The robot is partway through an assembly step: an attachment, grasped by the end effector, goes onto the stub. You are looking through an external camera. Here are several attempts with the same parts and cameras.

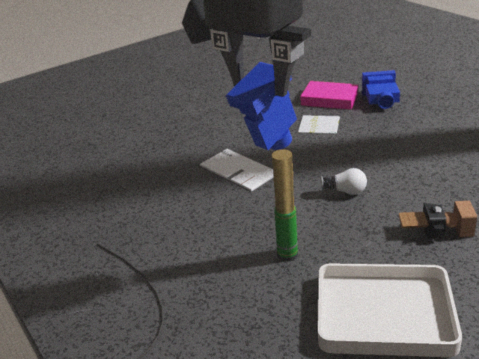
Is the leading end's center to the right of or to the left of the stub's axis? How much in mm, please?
1 mm left

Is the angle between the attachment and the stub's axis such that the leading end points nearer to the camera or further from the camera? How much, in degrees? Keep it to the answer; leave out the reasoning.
12° further

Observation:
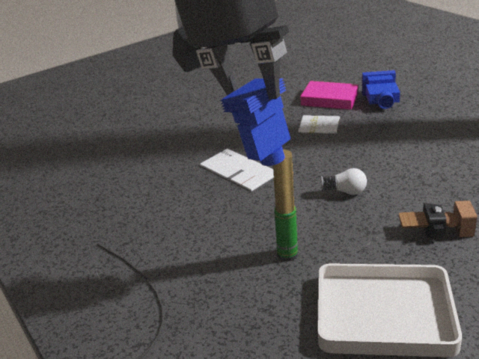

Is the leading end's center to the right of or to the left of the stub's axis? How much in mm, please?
8 mm left

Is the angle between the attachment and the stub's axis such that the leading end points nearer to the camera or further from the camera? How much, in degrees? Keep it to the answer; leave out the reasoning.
7° nearer
